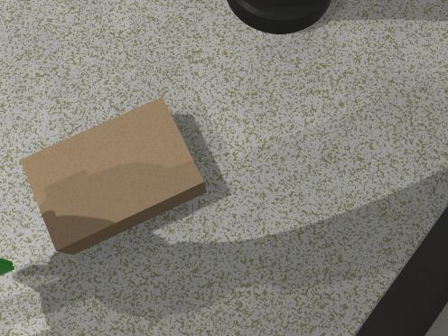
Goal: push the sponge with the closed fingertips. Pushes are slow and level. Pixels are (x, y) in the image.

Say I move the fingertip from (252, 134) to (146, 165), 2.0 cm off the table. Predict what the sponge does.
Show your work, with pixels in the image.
In the image, it goes mostly left.
The center of mass is at (117, 176).
The push's line passes through the center of mass.
Pushing left, through the center of mass, slides it with almost no turn.
Answer: It slides along with almost no turn.
